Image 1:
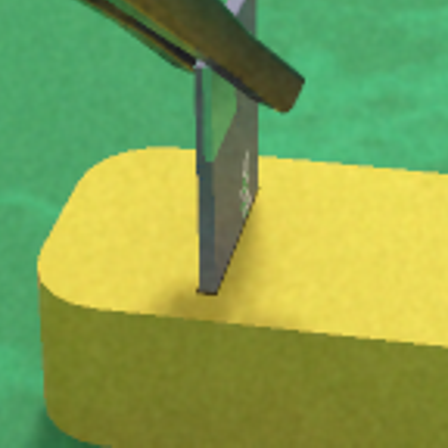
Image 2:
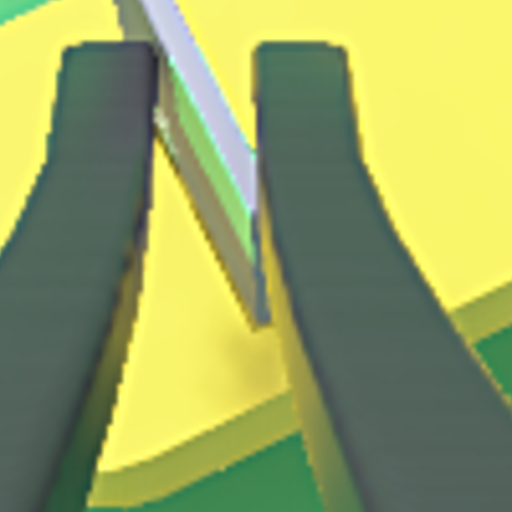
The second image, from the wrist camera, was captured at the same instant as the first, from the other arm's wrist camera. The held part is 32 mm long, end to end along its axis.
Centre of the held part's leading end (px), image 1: x=230, y=237
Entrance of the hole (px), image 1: x=228, y=238
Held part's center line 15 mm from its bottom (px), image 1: x=228, y=137
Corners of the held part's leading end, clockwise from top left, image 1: x=243, y=186, x=258, y=187, x=216, y=293, x=199, y=291
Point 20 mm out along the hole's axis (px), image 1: x=226, y=104
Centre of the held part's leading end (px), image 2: x=202, y=187
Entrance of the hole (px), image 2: x=200, y=188
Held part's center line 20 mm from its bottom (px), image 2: x=191, y=107
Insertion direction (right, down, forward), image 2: [0.04, 0.36, 0.93]
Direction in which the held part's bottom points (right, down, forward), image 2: [0.04, 0.36, 0.93]
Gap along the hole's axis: 0.2 mm
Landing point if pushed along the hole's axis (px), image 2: x=203, y=188
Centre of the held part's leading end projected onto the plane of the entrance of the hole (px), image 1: x=230, y=238
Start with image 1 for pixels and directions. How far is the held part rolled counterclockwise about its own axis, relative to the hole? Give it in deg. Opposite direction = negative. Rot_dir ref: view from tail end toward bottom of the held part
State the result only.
0
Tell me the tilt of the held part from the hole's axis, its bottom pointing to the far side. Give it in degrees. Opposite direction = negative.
0
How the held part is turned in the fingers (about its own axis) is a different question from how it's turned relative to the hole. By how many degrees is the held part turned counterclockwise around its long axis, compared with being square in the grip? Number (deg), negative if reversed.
26
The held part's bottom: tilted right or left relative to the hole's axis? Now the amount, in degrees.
0°
